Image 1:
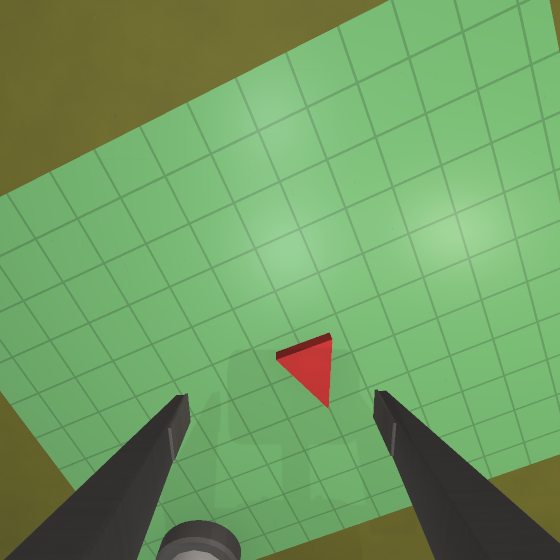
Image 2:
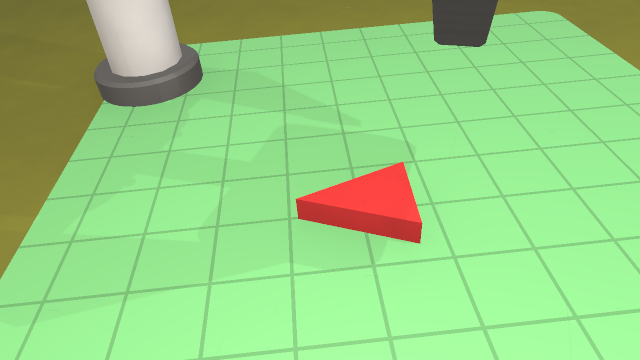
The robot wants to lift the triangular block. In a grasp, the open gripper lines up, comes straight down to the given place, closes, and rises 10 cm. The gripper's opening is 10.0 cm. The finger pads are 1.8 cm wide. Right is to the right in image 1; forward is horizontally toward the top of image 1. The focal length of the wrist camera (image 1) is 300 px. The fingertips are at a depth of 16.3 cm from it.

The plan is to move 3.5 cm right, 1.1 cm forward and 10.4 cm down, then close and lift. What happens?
The fingers miss it, and close on air.

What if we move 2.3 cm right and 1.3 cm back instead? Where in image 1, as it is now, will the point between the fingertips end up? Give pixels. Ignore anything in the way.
[322, 425]
